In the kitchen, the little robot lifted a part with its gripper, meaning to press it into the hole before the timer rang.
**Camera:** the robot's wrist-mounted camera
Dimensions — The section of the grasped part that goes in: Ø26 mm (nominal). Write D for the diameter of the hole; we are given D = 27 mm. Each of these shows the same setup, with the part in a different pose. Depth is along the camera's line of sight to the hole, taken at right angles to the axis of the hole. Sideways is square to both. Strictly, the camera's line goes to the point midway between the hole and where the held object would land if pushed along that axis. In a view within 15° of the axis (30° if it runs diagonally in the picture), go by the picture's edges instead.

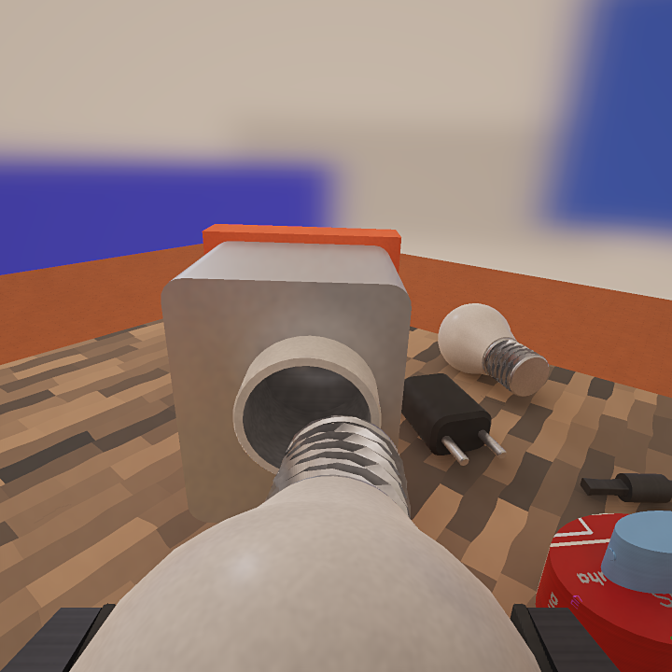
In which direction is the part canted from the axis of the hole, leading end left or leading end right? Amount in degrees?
4° right
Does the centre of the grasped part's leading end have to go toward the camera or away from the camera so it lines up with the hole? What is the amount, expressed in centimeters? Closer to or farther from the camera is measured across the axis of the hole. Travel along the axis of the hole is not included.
0.91 cm toward
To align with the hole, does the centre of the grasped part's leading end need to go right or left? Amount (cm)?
0.81 cm left
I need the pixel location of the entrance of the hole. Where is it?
(307, 423)

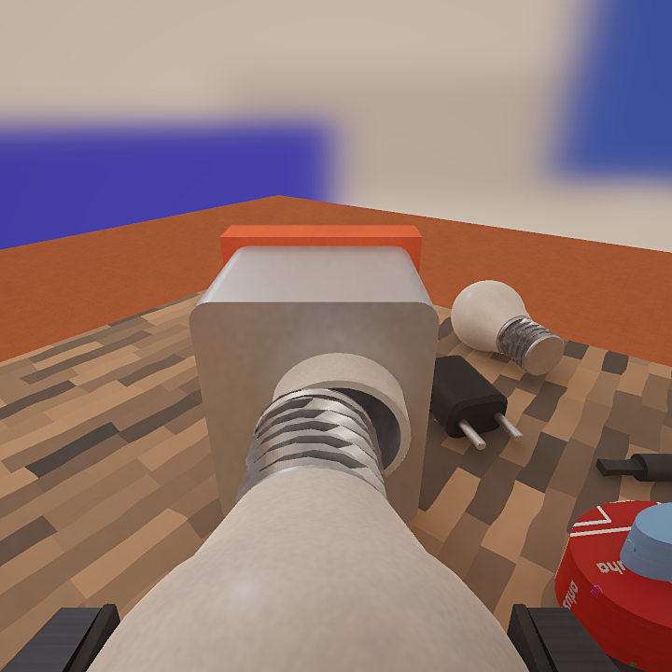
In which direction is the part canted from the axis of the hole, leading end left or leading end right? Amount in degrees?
2° left
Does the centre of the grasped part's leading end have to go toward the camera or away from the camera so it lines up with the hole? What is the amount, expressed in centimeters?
0.19 cm away
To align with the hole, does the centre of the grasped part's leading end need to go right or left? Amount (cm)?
0.49 cm right
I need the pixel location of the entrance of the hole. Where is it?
(338, 440)

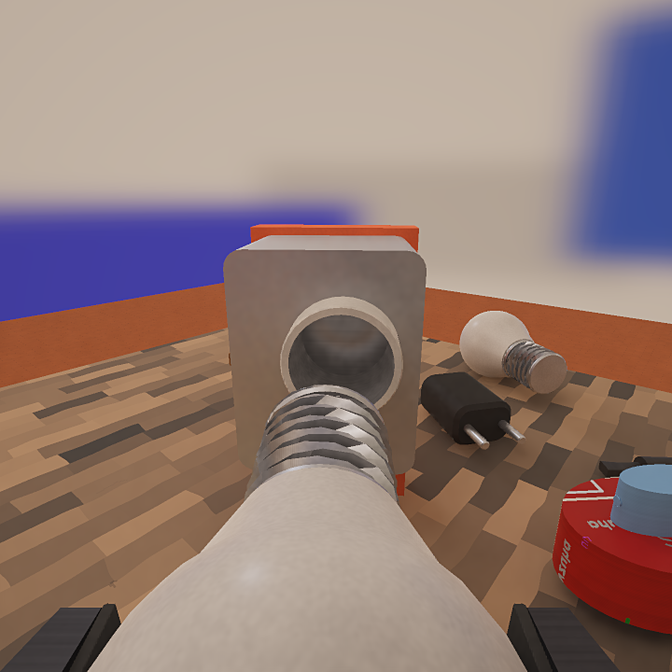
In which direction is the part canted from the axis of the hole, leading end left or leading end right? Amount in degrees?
3° left
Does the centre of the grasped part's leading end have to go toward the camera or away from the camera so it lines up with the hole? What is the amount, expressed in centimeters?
0.66 cm toward
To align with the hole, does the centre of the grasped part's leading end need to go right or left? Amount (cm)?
0.12 cm right
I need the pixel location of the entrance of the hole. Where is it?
(341, 366)

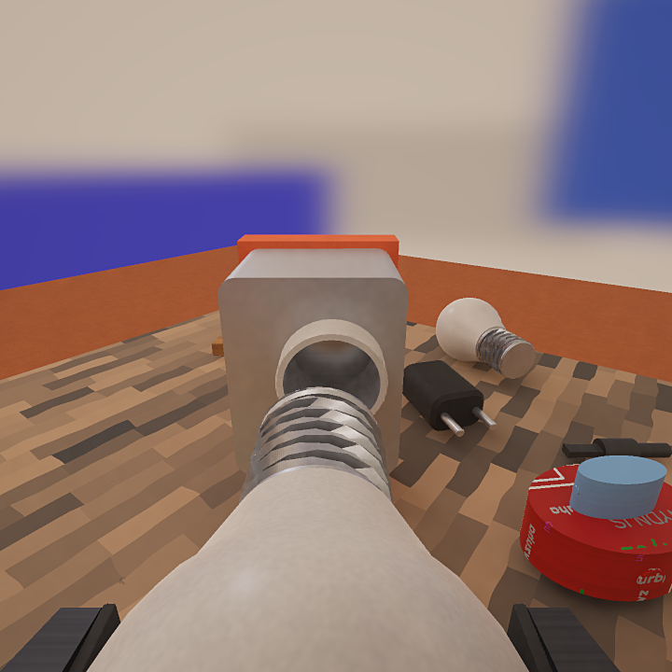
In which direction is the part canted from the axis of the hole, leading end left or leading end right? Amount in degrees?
1° left
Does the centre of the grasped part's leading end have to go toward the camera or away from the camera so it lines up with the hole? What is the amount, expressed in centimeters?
0.40 cm away
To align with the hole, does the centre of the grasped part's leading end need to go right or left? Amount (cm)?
0.24 cm right
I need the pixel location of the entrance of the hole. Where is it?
(331, 385)

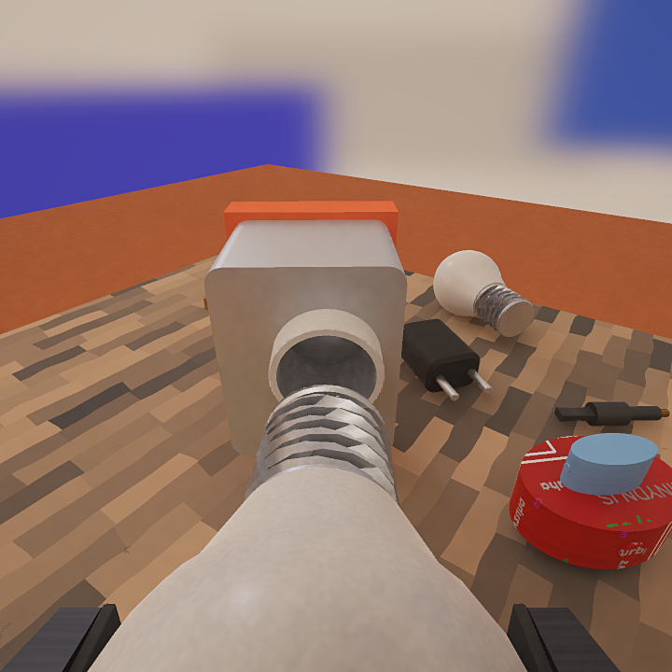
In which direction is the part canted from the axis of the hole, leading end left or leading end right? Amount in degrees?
1° right
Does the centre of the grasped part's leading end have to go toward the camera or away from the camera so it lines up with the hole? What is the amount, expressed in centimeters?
0.57 cm away
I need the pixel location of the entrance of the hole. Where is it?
(326, 378)

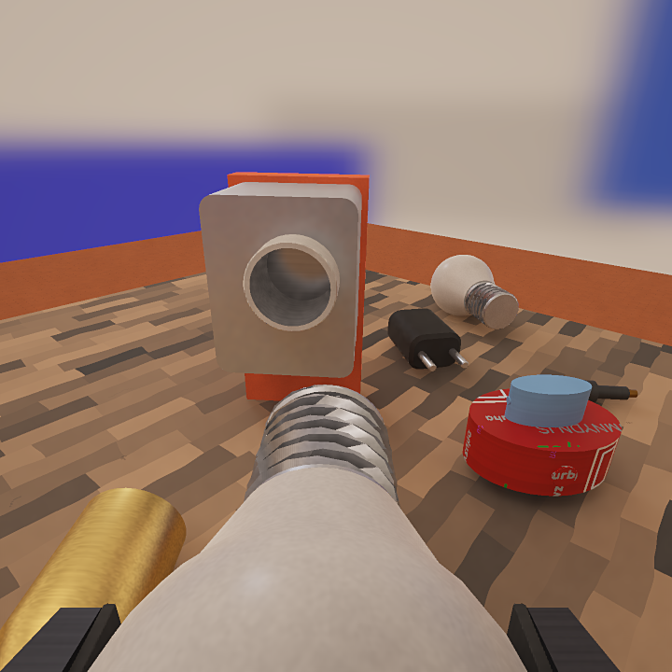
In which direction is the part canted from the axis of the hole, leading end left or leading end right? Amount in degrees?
3° left
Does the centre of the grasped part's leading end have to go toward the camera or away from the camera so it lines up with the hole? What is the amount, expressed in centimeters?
0.44 cm toward
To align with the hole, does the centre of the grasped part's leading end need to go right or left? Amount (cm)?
2.06 cm left
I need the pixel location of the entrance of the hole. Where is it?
(289, 288)

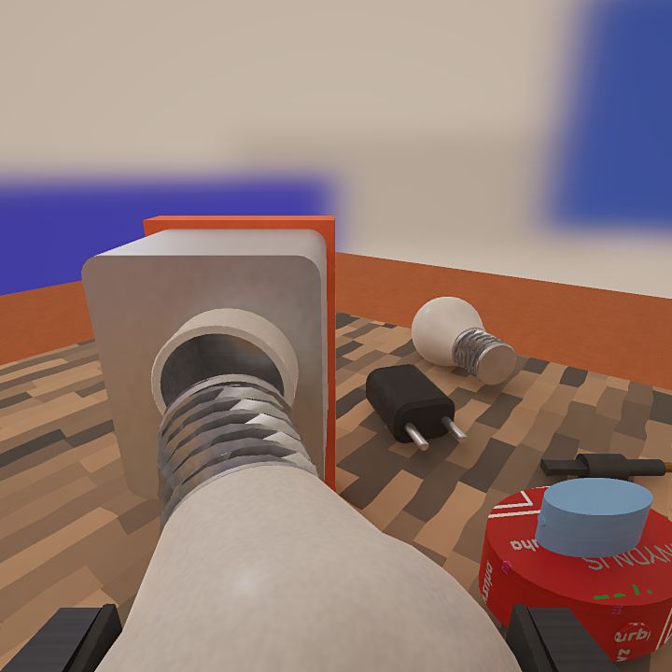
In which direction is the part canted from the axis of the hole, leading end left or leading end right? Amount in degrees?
22° left
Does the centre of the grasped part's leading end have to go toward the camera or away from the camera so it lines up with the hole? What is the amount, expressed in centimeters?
0.04 cm toward
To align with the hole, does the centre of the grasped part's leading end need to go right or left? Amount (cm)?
0.39 cm left
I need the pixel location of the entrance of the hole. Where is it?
(222, 391)

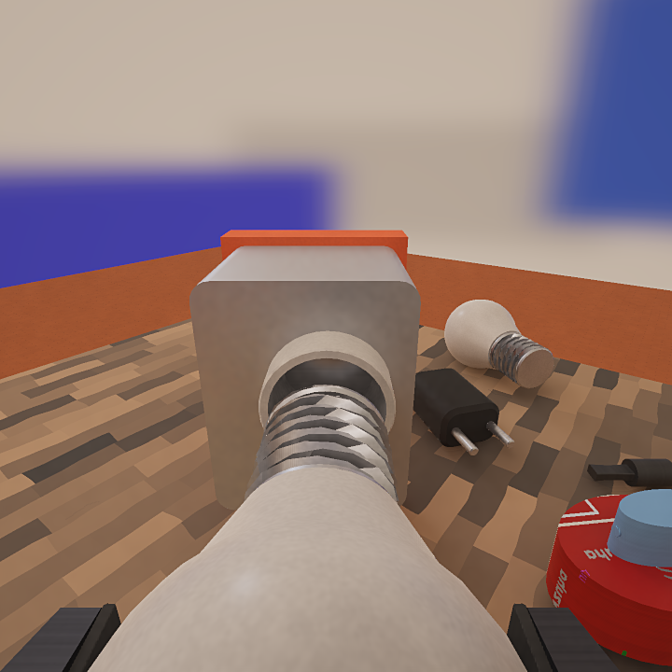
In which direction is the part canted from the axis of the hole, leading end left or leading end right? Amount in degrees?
0°
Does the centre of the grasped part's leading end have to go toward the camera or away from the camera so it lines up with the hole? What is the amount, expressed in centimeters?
0.00 cm
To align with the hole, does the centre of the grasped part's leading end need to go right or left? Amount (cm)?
0.00 cm
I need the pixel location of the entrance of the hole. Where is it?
(327, 411)
